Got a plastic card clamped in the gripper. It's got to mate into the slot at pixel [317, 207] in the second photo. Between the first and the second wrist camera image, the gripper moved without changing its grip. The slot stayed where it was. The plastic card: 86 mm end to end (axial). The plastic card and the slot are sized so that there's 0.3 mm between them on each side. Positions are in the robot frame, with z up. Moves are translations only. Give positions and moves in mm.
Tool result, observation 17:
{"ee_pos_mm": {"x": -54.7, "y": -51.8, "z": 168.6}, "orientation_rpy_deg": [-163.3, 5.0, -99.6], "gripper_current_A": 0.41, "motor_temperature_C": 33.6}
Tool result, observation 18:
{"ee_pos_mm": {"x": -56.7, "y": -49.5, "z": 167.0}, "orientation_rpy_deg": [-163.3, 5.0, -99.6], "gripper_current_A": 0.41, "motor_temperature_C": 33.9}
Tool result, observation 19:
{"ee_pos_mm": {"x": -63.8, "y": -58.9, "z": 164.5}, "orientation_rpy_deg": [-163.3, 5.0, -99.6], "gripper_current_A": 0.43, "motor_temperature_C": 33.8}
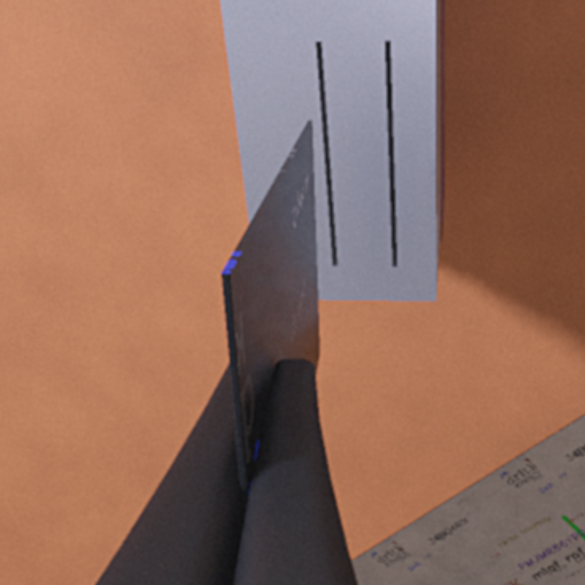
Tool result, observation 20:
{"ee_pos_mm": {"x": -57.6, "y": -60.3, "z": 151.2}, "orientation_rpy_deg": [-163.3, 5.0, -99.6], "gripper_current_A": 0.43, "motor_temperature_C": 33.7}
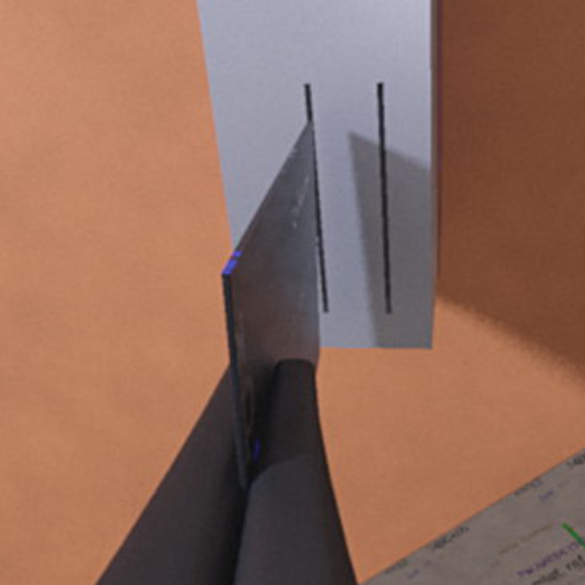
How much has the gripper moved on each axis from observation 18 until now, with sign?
{"x": -0.9, "y": -10.8, "z": -15.8}
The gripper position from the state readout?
{"x": -57.6, "y": -60.3, "z": 151.2}
